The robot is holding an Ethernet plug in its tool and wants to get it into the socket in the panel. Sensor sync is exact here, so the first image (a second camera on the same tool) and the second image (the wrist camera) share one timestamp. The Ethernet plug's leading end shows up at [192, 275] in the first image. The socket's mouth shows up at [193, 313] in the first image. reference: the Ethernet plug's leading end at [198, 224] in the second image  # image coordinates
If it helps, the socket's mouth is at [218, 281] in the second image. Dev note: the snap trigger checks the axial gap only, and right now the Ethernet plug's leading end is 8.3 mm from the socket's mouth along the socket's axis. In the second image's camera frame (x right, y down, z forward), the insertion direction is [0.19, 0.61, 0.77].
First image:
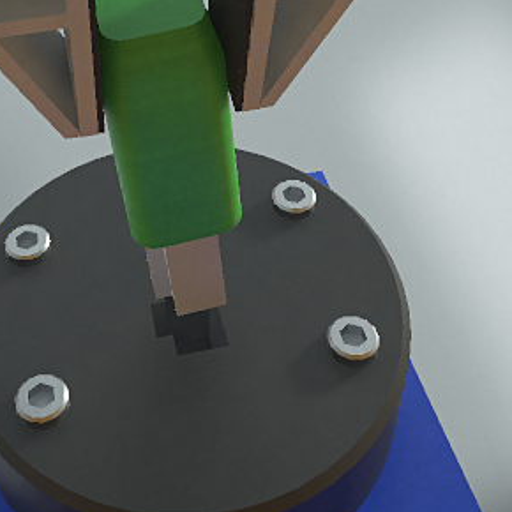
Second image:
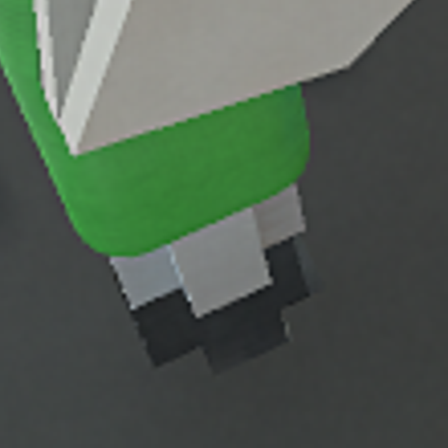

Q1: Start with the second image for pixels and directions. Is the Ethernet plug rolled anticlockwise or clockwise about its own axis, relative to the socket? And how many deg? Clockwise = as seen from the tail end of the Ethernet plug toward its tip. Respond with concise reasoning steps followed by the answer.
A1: Across its tip, its midline runs from [112, 263] to [283, 185]
Matched to the socket, that would run from [112, 263] to [283, 185]
So it's rolled about 0°
So: 0 degrees
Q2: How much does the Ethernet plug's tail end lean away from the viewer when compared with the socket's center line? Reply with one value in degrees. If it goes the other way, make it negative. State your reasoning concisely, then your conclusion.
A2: Tip at [198, 224]
10 mm back along its center line: [177, 159]
If it were straight, that would be at [170, 147]
The difference has a component of 13.4 px toward the viewer
At about 15.11 px/mm, that's 13.4 / 15.11 = 0.9 mm
Its tail end leans asin(0.9 / 10) = 5° that way, so its tip points away from the viewer
So: -5
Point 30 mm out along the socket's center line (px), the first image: [189, 159]
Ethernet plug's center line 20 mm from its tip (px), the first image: [175, 173]
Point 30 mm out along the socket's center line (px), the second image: [131, 44]
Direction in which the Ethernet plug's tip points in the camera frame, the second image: [0.15, 0.54, 0.82]
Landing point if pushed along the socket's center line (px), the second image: [219, 281]
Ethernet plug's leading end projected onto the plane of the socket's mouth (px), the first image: [193, 313]
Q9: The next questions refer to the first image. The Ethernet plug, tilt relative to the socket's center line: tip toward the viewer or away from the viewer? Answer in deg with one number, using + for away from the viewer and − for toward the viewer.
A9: 2
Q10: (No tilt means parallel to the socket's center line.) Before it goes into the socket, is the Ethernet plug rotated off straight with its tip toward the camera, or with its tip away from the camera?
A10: It's rotated with its tip away from the camera.
